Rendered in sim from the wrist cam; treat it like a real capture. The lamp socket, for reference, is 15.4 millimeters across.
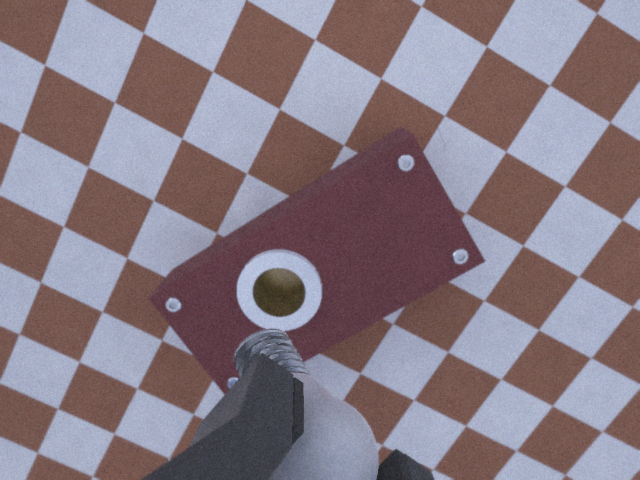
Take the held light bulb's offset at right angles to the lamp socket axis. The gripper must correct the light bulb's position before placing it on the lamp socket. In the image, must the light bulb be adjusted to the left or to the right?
To the right
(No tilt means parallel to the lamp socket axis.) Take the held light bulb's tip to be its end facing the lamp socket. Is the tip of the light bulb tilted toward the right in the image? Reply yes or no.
no
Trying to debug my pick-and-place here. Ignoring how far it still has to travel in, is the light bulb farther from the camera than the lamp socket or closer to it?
Farther
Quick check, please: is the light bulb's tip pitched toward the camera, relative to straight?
Yes
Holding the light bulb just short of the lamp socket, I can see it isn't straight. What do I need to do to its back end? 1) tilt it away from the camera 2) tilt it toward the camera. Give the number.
2
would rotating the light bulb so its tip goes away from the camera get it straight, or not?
yes
